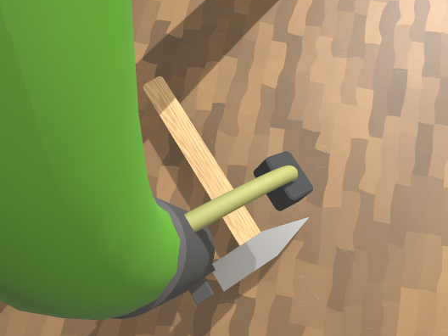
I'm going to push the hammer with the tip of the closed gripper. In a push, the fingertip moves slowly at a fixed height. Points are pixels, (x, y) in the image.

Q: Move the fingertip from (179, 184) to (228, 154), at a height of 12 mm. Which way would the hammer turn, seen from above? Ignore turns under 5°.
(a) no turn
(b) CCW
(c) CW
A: c
